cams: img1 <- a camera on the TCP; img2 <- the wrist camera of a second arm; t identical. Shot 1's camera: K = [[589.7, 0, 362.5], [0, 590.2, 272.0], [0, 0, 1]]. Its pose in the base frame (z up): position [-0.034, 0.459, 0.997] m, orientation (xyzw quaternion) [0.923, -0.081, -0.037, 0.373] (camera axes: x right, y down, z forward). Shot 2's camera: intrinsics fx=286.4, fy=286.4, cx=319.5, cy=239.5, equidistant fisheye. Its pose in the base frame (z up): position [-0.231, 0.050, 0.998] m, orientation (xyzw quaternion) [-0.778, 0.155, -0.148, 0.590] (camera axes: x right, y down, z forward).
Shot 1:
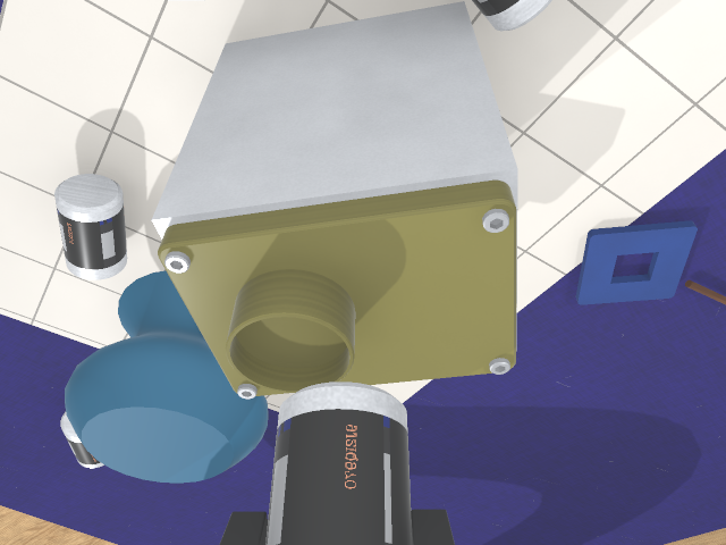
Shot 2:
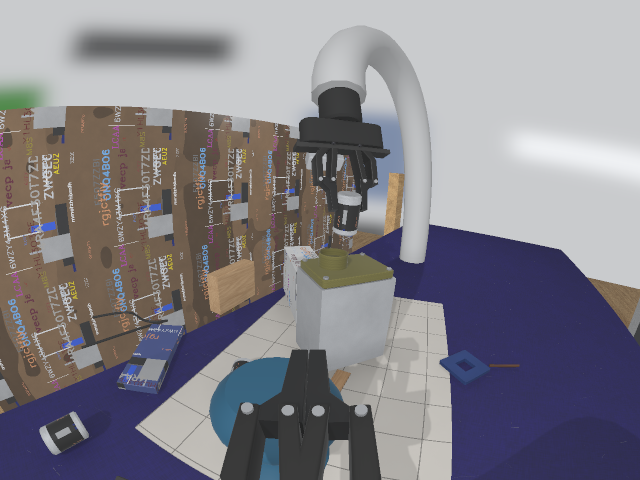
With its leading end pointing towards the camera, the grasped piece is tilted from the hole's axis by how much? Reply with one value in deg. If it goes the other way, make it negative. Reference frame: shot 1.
9
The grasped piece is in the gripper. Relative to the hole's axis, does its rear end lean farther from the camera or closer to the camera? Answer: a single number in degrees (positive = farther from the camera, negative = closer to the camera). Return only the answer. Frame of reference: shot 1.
9
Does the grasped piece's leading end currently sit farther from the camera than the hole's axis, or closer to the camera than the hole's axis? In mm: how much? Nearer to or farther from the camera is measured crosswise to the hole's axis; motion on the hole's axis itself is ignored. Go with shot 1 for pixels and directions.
11.4 mm closer
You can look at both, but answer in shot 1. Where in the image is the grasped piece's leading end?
[343, 406]
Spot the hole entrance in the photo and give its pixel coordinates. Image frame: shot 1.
[290, 356]
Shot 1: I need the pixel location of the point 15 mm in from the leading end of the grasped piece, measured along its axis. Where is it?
[341, 470]
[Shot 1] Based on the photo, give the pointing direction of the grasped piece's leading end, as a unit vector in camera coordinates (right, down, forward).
[0.01, -0.80, 0.60]
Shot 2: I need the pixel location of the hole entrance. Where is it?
[333, 252]
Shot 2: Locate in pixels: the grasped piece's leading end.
[344, 232]
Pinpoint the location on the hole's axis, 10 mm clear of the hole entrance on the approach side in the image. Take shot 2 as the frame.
[334, 244]
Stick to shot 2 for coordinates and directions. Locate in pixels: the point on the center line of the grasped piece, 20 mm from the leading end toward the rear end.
[346, 216]
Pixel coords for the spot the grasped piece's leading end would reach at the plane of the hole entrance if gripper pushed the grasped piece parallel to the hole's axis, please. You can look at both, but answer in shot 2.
[343, 249]
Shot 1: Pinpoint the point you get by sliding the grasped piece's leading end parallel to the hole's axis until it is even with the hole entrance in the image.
[346, 333]
